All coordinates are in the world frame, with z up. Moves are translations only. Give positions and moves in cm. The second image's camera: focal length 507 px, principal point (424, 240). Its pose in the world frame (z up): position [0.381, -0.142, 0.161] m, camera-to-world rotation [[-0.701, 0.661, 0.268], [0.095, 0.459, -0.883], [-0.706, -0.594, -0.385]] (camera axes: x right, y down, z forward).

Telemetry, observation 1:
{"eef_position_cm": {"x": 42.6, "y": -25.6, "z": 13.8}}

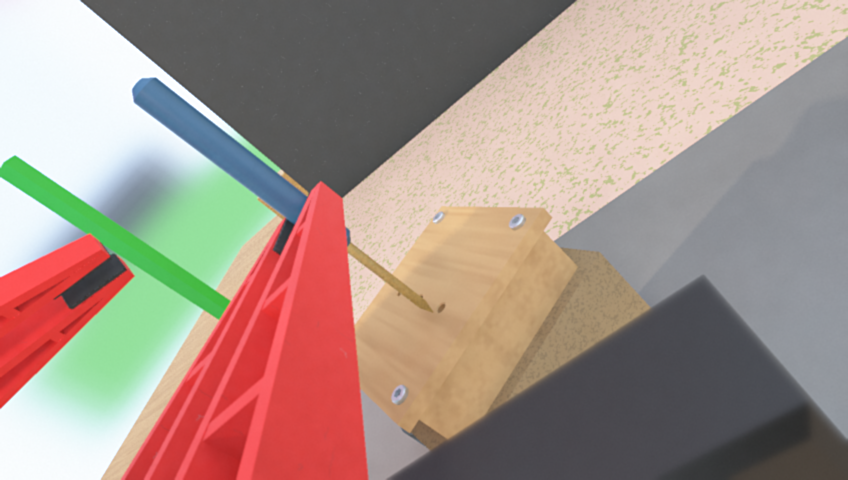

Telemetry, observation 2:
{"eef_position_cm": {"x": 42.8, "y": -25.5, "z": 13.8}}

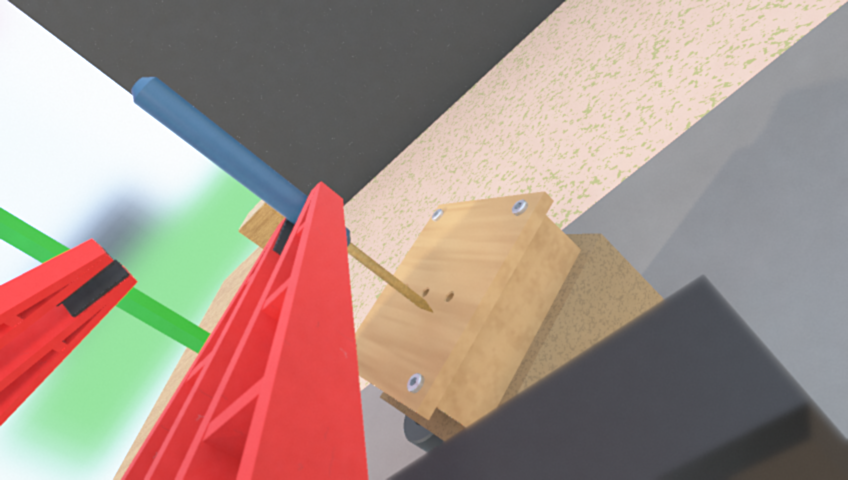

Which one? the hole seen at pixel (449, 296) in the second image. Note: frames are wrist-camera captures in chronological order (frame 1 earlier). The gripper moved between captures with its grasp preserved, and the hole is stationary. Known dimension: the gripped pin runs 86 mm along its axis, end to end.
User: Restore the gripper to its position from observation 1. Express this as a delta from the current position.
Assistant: {"x": -0.2, "y": -0.1, "z": 0.0}

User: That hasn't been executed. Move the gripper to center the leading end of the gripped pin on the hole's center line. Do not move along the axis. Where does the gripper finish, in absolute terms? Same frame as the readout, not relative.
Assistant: {"x": 42.2, "y": -25.6, "z": 13.8}
